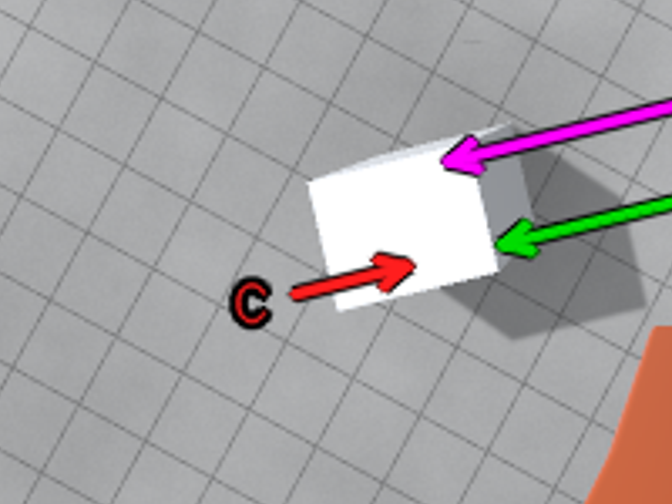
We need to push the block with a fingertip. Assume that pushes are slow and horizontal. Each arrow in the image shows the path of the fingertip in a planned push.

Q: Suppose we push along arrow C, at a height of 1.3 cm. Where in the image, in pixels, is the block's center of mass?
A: [432, 208]

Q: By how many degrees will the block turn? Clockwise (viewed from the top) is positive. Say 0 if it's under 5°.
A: -28
